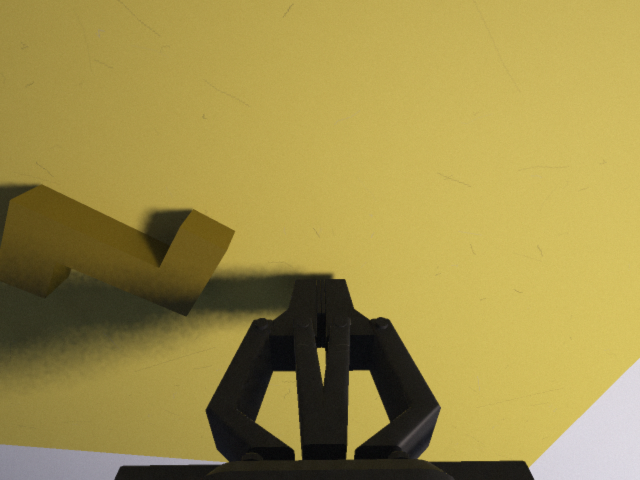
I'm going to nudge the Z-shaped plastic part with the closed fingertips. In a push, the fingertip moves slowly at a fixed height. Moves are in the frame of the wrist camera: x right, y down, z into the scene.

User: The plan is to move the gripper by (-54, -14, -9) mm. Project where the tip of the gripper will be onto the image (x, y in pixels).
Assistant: (195, 268)

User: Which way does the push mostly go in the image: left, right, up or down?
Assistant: left

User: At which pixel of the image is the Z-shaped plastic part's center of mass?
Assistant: (118, 254)

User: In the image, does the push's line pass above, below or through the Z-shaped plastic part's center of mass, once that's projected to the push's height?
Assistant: Through it

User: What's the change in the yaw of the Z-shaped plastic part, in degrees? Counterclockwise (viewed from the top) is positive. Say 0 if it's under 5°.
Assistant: 0
